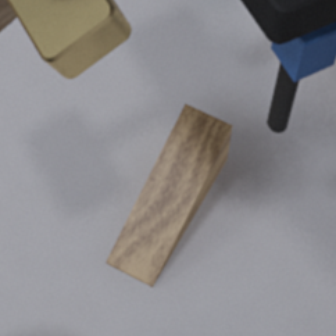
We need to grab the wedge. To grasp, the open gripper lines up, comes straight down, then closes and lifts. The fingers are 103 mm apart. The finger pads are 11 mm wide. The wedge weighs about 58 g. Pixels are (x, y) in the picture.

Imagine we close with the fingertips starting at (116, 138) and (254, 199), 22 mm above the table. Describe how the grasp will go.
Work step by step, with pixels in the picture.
Way in: clear.
The fingers overlap it by 15 mm from their tips.
Width at the pads: 34 mm
Once gripped, the pads press on it head-on.
Weight: about 58 g
Center of mass: (180, 181), 7 mm horizontally from the middle of where it's gripped
The pads can hold that.
Answer: It's held firmly, and lifts cleanly.
